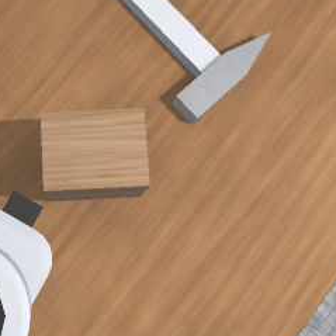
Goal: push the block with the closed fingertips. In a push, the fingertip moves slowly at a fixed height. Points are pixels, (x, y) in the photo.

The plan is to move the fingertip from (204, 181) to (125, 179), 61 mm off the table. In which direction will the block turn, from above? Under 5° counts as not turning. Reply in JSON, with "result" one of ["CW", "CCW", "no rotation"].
{"result": "CW"}
